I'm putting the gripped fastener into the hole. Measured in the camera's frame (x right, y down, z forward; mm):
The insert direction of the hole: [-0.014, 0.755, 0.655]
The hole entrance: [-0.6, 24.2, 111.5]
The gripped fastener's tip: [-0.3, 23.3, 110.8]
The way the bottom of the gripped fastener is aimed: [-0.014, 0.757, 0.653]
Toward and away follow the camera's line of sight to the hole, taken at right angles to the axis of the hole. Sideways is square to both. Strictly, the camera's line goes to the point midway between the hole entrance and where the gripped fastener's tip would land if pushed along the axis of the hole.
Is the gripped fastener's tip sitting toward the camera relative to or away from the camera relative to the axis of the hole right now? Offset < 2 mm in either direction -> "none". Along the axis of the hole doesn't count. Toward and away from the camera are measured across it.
none
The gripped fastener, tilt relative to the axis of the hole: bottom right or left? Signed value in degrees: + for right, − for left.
0
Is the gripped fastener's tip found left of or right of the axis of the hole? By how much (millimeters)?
0 mm
